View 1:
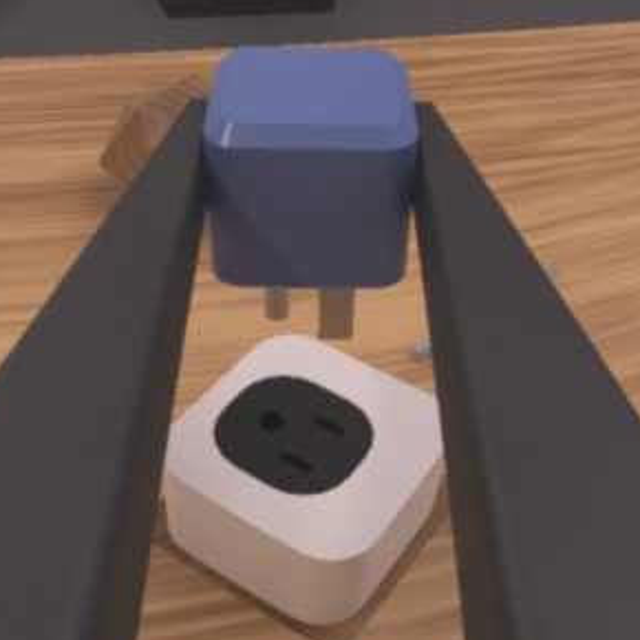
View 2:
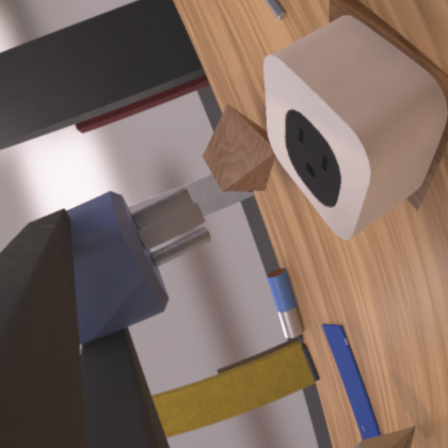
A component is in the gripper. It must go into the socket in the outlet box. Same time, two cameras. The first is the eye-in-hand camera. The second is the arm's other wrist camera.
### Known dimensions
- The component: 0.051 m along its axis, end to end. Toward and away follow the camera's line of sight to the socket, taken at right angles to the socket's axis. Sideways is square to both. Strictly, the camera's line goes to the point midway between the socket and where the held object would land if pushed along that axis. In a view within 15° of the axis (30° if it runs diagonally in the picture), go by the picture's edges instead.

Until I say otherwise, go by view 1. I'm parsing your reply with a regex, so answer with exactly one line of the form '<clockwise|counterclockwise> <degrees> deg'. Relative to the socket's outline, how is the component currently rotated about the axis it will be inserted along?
counterclockwise 33 deg
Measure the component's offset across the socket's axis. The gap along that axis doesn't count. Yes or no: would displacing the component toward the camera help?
No
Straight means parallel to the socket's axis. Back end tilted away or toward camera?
away
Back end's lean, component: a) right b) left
b
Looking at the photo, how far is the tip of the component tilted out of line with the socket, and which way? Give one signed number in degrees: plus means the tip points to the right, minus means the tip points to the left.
2°
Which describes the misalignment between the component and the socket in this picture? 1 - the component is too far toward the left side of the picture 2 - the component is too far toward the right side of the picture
2
